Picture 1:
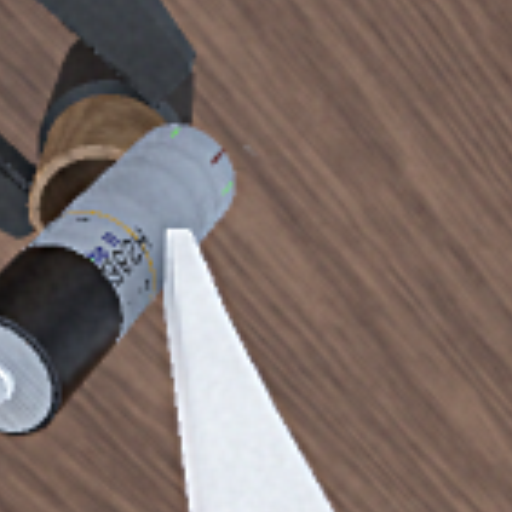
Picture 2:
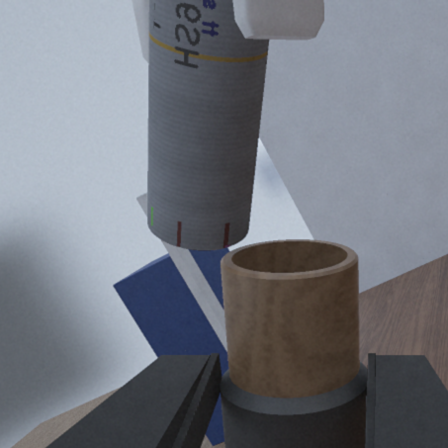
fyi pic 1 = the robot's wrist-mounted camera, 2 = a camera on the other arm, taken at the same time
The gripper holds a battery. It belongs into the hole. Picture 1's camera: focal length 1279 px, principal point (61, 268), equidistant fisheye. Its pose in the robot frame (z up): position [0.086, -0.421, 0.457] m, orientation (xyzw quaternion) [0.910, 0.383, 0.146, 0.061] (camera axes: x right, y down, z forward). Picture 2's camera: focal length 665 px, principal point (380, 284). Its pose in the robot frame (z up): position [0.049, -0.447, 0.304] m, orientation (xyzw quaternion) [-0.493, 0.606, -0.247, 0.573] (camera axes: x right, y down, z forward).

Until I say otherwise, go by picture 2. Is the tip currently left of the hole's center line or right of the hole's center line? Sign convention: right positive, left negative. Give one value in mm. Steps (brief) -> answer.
Tip at (199, 225), hole at (290, 255)
Gap along the axis ≈ 3.5 mm
Pushed straight in, it lands at (201, 249)
Its miss has a component of 88.4 px left
Scale that way ≈ 7.04 px/mm
Offset = 88.4 / 7.04 = 12.6 mm
So: -12.6
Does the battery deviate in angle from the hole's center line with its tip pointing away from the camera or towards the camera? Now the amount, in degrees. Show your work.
If it were straight, the battery would be seen about 77° from end-on
It's seen about 59° from end-on
Its rear end leans 77 - 59 = 18° towards the camera, so its tip points away from the camera
So: 18° away
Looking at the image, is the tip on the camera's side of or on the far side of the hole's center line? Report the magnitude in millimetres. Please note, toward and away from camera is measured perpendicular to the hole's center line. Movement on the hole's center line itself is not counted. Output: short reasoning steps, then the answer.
Picture 2: tip at (199, 225), hole at (290, 255)
Picture 1: tip at (183, 174), hole at (99, 212)
Let g be the gap along the axis, d the offset away from picture 2's camera, and s the offset to the right in picture 2
s ≈ -12.6 mm
In picture 2 it looks 4.8 mm out along the axis: 0.96 g + 0.27 d + 0.02 s = 4.8
In picture 1 it looks 9.6 mm across the axis (right is positive): 0.95 d - 0.3 s = 9.6
Solving: g = 3.5 mm, d = 6.1 mm
So: 6.1 mm to the far side
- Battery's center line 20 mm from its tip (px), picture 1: (119, 242)
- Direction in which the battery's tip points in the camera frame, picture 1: [0.45, -0.46, 0.77]
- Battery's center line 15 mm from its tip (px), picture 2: (204, 129)
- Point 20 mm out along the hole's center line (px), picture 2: (283, 110)
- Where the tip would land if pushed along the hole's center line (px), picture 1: (185, 162)
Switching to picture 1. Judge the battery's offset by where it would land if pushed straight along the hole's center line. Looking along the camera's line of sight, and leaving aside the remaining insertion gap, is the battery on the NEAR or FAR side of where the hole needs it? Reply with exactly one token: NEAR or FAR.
NEAR
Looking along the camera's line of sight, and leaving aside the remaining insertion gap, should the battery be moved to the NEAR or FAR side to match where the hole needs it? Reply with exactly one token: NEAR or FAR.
FAR
